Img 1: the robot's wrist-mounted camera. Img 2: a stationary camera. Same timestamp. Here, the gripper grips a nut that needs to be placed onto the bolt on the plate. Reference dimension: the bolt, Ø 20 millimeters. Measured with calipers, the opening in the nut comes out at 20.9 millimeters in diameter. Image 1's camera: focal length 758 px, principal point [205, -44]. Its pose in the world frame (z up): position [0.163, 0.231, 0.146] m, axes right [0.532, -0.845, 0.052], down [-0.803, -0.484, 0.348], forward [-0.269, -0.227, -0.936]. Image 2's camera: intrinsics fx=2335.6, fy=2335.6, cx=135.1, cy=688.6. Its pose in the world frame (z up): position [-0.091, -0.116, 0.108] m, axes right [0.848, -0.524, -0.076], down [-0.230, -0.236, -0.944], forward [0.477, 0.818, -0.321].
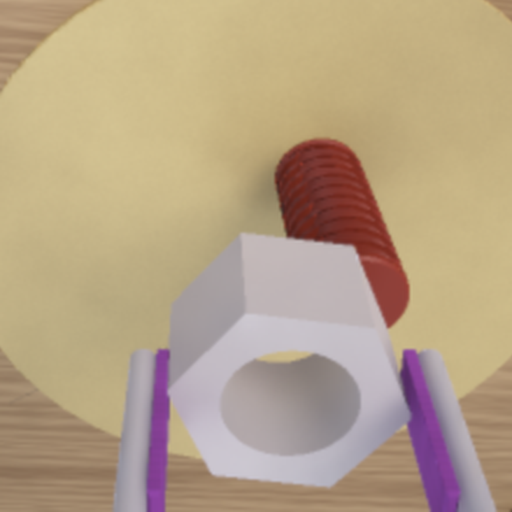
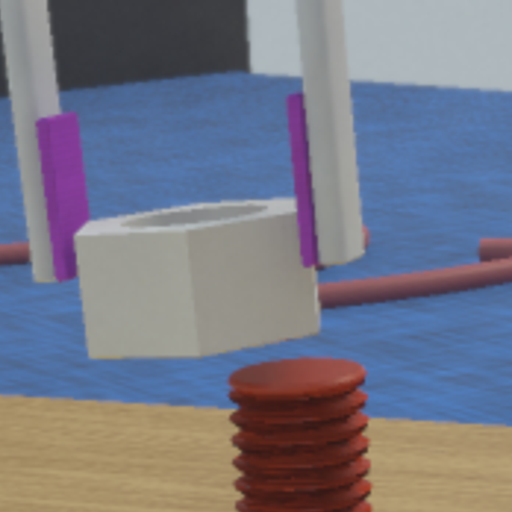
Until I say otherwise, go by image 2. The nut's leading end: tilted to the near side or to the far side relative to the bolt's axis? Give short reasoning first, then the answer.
If it were straight, the nut would be seen about 80° from end-on
It's seen about 82° from end-on
Its back end leans 82 - 80 = 2° to the far side, so its leading end points to the near side
Final answer: Near side
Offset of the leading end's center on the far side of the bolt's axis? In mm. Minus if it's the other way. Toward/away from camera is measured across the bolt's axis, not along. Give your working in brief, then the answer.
Image 2: leading end at [206, 336], bolt at [296, 370]
Image 1: leading end at [279, 315], bolt at [357, 301]
Let g be the gap along the axis, d the offset away from image 2's camera, and s the offset to the right in image 2
s ≈ -12.3 mm
In image 2 it looks 5.6 mm out along the axis: 0.98 g + 0.2 d = 5.6
In image 1 it looks -1.2 mm out along the axis: 0.73 g - 0.68 d - 0.08 s = -1.2
Solving: g = 4.1 mm, d = 7.7 mm
Final answer: 7.7
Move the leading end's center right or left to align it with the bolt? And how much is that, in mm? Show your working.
Leading end at [206, 336], bolt at [296, 370]
Gap along the axis ≈ 4.2 mm
Pushed straight on, it lands at [208, 366]
Its miss has a component of 87.2 px left
Scale that way ≈ 7.11 px/mm
Offset = 87.2 / 7.11 = 12.3 mm
Final answer: 12.3 mm right
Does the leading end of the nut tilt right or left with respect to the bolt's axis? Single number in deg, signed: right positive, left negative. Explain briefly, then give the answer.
Leading end at [206, 336]
10 mm back along its center line: [199, 266]
If it were straight, that would be at [202, 266]
The difference has a component of 2.9 px left
At about 7.11 px/mm, that's 2.9 / 7.11 = 0.4 mm
Its back end leans asin(0.4 / 10) = 2° that way, so its leading end points right
Final answer: 2
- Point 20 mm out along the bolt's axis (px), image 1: [388, 404]
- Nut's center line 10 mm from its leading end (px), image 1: [285, 364]
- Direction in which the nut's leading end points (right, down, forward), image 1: [0.00, -0.33, 0.94]
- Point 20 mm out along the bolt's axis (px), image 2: [288, 225]
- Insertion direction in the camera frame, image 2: [0.08, 0.94, 0.32]
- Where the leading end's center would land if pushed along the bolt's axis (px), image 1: [276, 296]
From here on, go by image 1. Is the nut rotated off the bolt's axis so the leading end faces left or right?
Right
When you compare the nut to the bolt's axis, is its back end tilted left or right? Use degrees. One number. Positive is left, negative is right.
3
